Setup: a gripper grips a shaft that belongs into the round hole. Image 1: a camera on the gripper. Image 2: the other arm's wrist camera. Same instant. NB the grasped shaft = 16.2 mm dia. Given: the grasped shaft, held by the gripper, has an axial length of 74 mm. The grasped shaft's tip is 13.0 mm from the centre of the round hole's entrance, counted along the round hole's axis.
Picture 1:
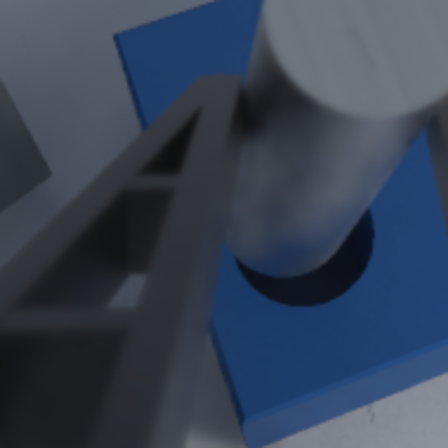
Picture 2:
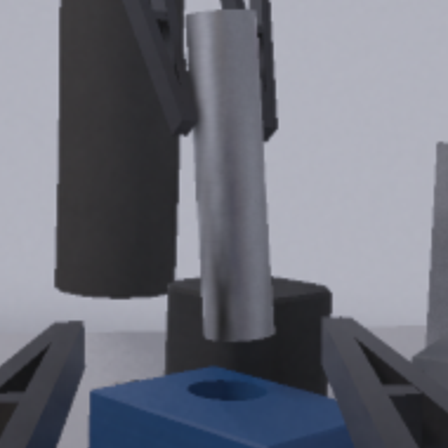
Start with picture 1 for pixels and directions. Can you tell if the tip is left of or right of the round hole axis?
Left
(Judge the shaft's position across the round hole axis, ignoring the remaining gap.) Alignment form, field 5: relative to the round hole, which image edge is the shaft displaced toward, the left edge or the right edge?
Left edge
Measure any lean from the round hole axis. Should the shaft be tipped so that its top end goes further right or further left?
left
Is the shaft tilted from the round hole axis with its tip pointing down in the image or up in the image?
Up
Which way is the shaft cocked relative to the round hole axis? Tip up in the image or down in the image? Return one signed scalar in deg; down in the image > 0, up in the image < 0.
-3
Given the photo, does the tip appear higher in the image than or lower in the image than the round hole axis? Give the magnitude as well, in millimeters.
Lower, 0.1 mm
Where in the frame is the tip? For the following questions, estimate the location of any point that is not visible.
(283, 209)
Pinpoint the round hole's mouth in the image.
(302, 233)
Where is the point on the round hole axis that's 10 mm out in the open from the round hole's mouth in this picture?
(303, 214)
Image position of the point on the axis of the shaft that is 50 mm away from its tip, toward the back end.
(334, 97)
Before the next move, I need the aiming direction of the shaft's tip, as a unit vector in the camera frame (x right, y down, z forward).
[-0.14, 0.40, 0.91]
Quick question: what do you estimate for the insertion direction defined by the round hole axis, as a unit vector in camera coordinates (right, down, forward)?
[-0.05, 0.44, 0.90]
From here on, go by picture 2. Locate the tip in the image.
(239, 334)
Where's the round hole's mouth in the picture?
(227, 390)
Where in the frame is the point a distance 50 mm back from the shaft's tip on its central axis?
(226, 118)
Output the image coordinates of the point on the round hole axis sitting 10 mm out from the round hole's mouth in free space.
(229, 347)
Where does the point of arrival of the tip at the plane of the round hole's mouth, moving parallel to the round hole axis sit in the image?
(236, 389)
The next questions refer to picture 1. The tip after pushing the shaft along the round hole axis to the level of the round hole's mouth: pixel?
(283, 233)
